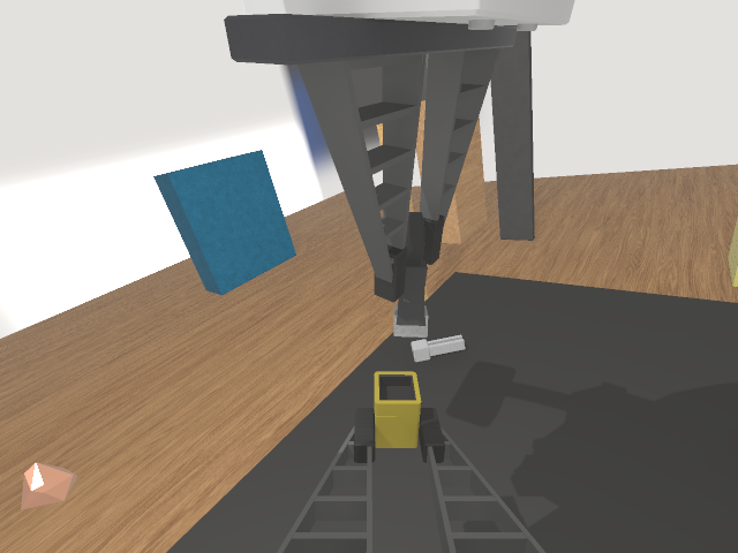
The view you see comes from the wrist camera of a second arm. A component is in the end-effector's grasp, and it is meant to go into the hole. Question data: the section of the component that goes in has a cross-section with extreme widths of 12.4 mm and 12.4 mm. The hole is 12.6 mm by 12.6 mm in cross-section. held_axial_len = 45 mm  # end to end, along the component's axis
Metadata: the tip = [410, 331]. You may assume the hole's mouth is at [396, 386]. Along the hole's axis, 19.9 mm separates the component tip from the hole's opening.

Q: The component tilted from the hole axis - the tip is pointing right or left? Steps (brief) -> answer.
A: Tip at [410, 331]
30 mm back along its center line: [411, 254]
If it were straight, that would be at [414, 259]
The difference has a component of 2.8 px left
At about 2.81 px/mm, that's 2.8 / 2.81 = 1.0 mm
Its back end leans asin(1.0 / 30) = 2° that way, so its tip points right
=> Right
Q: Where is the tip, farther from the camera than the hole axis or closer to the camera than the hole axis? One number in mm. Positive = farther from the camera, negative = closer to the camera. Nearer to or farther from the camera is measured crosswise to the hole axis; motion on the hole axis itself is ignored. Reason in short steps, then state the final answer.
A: Tip at [410, 331], hole at [396, 386]
Gap along the axis ≈ 19.9 mm
Pushed straight in, it lands at [407, 371]
Its miss has a component of 16.3 px farther from the camera
Scale that way ≈ 1.74 px/mm
Offset = 16.3 / 1.74 = 9.4 mm
=> +9.4
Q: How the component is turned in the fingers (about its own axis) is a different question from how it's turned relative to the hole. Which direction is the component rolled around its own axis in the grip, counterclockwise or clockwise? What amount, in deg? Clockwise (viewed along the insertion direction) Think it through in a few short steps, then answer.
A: Across its tip, its midline runs from [394, 330] to [425, 331]
Square in the fingers, that would run from [397, 328] to [423, 334]
So it's rolled about 32° counterclockwise
=> 32 degrees counterclockwise
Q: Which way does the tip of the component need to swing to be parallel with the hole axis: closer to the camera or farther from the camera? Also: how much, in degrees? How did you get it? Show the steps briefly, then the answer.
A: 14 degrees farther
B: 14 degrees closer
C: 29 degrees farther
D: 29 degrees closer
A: If it were straight, the component would be seen about 55° from end-on
It's seen about 69° from end-on
Its back end leans 69 - 55 = 14° farther from the camera, so its tip points closer to the camera
=> A
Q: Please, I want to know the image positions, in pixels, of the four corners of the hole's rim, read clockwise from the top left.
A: [380, 375], [411, 375], [414, 399], [380, 398]
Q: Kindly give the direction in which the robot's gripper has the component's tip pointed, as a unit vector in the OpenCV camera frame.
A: [0.00, 0.98, 0.21]
